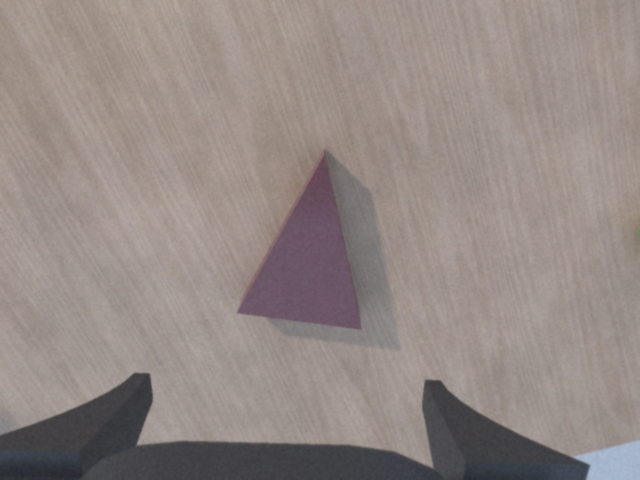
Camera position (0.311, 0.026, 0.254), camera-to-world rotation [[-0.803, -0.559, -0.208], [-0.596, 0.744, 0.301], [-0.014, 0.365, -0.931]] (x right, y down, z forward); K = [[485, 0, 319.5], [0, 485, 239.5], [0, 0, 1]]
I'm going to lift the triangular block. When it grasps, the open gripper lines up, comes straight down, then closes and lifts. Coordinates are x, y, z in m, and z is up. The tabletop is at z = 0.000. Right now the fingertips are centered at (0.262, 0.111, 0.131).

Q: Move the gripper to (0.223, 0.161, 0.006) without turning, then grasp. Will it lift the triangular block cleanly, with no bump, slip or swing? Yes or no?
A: No
